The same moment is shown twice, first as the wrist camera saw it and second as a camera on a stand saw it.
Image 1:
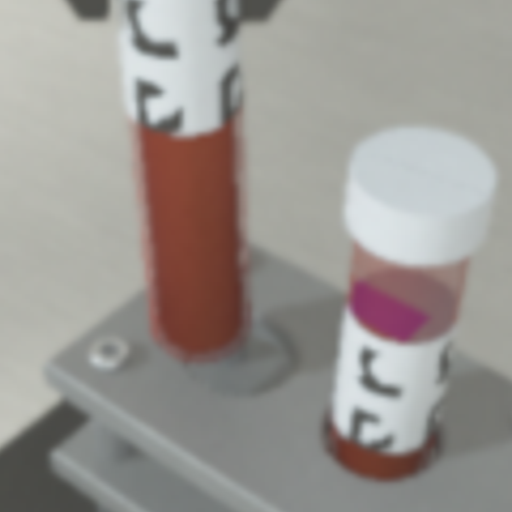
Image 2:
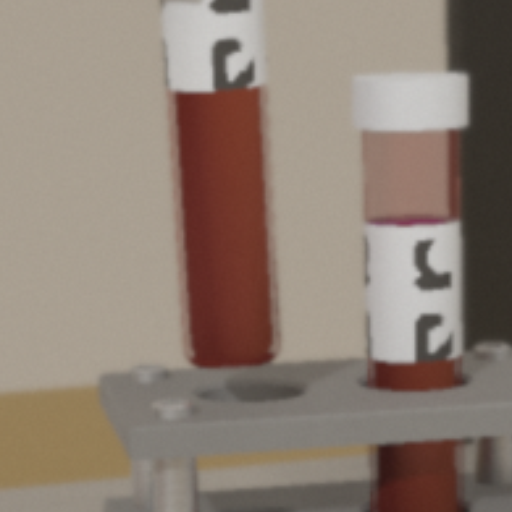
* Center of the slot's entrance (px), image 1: (242, 352)
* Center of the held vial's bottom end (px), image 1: (201, 331)
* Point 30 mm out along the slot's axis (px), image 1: (252, 141)
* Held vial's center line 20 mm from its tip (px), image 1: (191, 193)
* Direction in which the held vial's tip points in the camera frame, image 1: [0.05, 0.82, 0.58]
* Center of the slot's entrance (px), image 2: (251, 390)
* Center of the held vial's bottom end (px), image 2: (232, 358)
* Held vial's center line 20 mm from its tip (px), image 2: (222, 187)
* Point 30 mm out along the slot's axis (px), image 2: (244, 134)
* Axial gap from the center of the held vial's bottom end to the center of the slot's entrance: 5 mm
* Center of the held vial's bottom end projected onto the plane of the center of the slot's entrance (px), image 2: (234, 398)
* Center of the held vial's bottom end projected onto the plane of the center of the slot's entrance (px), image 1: (201, 360)
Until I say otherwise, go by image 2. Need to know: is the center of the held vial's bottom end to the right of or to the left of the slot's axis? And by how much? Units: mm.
2 mm left
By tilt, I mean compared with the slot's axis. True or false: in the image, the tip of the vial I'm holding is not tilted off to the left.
True
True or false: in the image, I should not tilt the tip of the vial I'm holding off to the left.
False
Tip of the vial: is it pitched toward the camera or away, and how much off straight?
Away, 4°
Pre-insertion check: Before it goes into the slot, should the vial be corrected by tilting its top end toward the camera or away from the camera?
Its top end should be tilted 4° away from the camera.
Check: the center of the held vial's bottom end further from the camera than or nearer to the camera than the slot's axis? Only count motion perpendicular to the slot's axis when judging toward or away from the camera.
Nearer
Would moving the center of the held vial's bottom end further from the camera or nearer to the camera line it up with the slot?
Further
